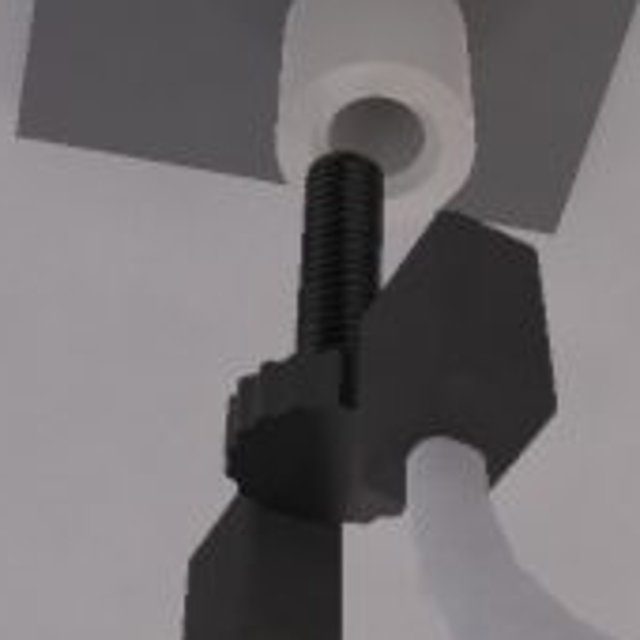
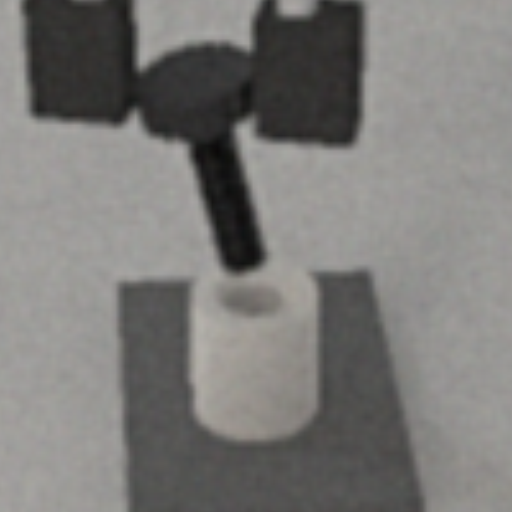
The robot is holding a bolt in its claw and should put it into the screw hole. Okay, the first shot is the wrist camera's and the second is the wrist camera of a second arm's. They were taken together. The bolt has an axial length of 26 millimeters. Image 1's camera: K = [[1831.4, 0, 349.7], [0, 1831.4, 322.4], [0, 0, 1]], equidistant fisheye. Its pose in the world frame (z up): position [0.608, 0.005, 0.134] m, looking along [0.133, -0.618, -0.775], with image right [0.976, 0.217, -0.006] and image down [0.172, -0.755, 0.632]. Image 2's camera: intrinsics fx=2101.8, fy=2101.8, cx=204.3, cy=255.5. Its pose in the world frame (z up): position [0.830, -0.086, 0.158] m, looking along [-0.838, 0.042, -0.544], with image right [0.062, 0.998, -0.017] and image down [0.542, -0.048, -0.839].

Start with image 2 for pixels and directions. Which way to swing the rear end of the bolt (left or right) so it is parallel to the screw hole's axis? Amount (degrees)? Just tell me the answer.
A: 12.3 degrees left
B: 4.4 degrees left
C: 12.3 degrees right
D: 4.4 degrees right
C
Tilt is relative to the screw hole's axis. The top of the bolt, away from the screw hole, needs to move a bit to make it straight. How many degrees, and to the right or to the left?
12.3° to the right
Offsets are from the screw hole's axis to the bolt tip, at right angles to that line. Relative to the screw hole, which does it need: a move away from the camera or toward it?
toward
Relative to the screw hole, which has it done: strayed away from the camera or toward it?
away
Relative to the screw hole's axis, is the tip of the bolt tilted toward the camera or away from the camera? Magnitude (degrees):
Away, 2.3 degrees
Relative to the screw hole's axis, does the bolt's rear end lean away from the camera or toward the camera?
Toward
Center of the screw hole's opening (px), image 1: (375, 146)
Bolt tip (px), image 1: (345, 175)
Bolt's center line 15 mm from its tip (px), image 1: (338, 335)
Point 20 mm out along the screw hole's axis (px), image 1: (377, 313)
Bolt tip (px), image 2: (244, 261)
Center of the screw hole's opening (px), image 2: (254, 292)
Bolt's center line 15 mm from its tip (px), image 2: (215, 156)
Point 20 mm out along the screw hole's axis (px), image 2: (254, 145)
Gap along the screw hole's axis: 0.0031 m
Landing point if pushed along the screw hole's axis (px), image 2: (244, 283)
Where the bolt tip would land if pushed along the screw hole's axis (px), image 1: (345, 152)
